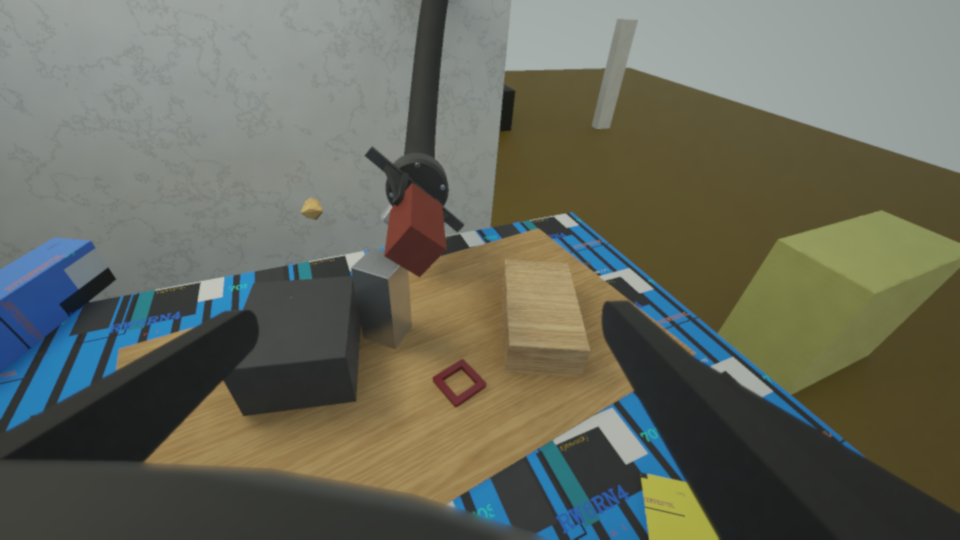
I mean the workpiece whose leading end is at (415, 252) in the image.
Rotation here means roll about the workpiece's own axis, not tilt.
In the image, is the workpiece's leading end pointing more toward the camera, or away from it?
toward
